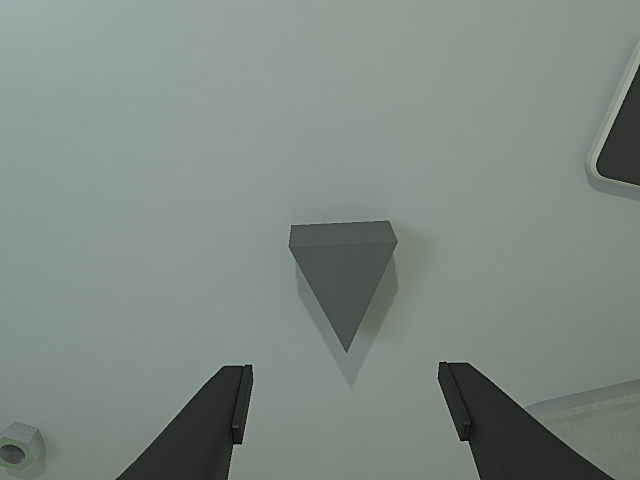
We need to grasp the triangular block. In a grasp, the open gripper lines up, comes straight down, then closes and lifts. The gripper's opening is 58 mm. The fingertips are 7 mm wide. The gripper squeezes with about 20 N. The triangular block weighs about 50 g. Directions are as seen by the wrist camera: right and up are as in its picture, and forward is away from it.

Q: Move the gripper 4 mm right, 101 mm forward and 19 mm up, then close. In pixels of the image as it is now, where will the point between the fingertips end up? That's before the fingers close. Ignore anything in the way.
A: (343, 281)

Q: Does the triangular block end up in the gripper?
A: Yes

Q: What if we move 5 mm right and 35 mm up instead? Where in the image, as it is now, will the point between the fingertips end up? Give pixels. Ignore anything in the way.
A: (362, 258)

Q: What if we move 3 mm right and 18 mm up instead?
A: (355, 313)
